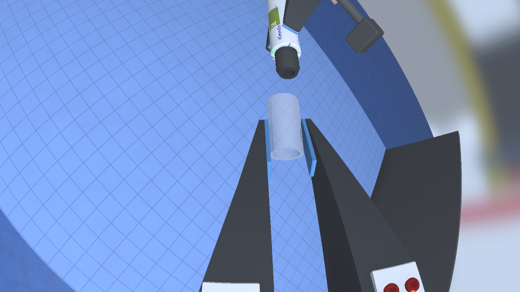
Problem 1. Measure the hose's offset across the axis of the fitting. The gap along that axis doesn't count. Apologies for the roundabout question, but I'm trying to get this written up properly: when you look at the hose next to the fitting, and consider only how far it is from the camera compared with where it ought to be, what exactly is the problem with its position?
It's too far from the camera
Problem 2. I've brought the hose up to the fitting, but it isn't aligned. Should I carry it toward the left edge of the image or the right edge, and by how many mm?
The right edge, 6.1 mm
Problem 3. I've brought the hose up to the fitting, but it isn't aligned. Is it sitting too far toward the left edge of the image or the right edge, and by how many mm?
The left edge, 6.1 mm
